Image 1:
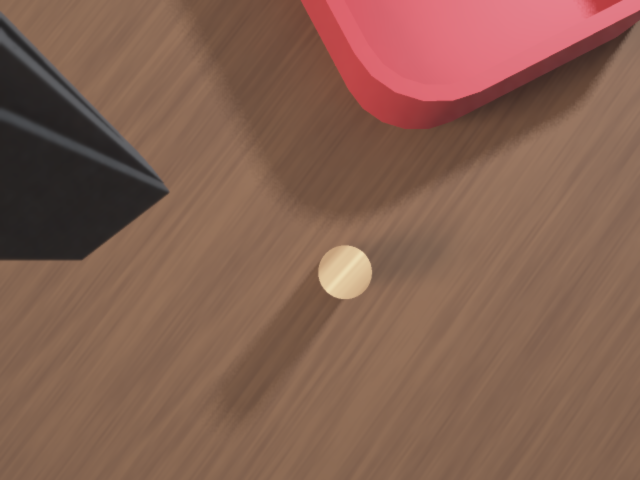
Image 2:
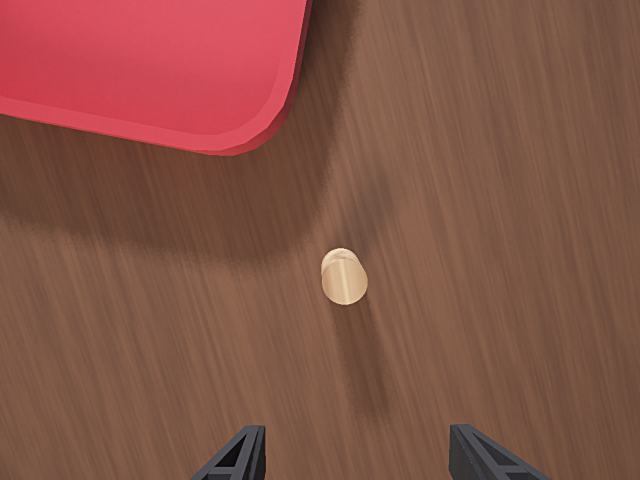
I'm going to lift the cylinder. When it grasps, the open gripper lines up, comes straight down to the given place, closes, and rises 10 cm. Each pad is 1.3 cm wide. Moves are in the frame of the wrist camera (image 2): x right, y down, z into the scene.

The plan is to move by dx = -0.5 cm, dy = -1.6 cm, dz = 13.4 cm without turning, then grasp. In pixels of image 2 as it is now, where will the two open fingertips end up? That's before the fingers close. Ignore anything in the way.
(286, 308) and (370, 307)

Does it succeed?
No.
